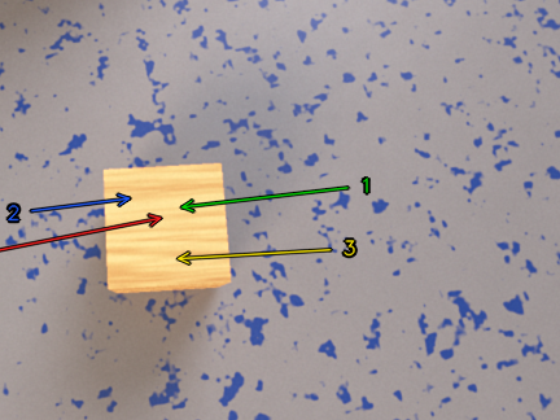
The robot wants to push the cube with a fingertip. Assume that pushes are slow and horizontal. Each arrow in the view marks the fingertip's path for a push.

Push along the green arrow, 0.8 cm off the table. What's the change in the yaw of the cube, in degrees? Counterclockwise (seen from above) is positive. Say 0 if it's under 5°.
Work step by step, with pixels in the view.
The push goes from (347, 187) to (182, 207).
In the view, it goes mostly left.
The center of mass is at (165, 233).
The push's line passes above the center of mass.
Pushing left, above the center of mass, turns it counterclockwise.
Answer: 24
